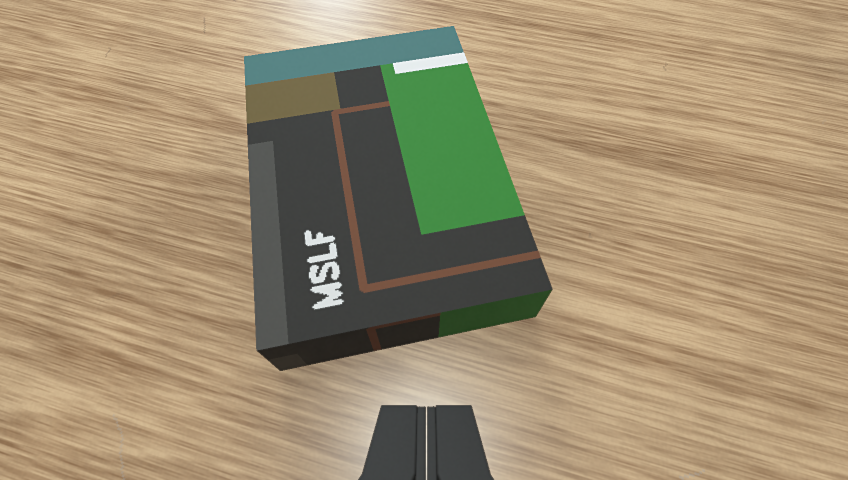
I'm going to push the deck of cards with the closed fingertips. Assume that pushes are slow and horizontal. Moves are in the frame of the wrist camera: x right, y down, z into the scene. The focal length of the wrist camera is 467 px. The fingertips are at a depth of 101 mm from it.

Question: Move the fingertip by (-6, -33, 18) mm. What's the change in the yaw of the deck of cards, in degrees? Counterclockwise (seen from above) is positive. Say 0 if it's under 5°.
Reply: 0
